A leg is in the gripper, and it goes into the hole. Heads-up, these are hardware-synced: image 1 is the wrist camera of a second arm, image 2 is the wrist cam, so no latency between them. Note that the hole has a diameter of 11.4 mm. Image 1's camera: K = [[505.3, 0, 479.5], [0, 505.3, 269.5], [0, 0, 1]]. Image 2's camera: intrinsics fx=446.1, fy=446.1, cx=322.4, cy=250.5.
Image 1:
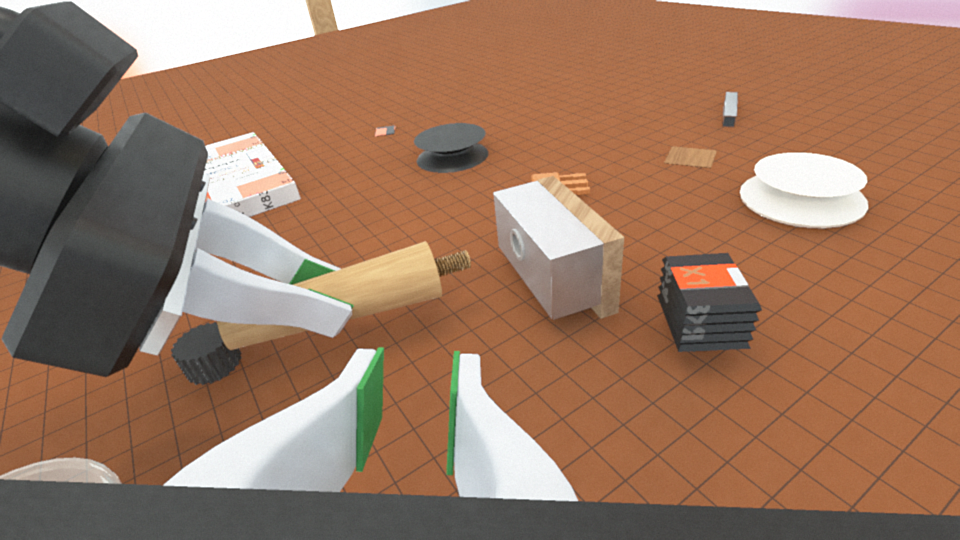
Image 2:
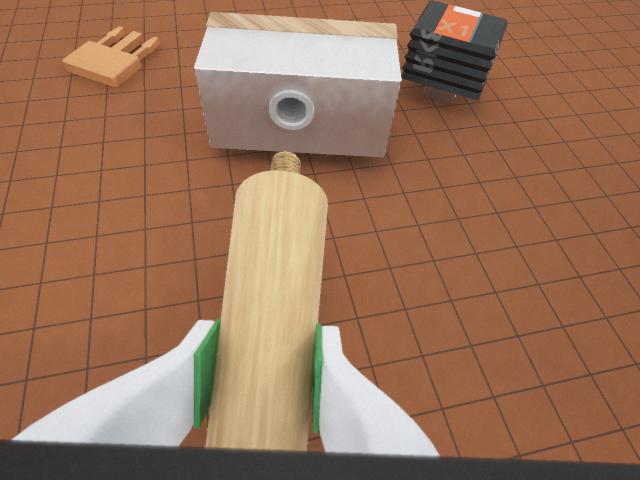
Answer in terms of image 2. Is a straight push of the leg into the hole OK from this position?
Yes. It's lined up and straight, so slide it straight in.
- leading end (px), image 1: (468, 259)
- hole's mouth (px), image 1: (516, 245)
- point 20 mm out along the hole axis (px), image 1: (480, 255)
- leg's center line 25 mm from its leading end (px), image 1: (421, 272)
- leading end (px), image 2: (286, 161)
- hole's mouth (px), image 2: (291, 111)
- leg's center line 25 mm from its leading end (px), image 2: (280, 218)
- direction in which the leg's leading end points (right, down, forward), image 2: [0.03, -0.82, 0.57]
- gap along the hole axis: 26 mm
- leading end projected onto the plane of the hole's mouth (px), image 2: (291, 111)
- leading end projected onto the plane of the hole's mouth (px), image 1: (516, 245)
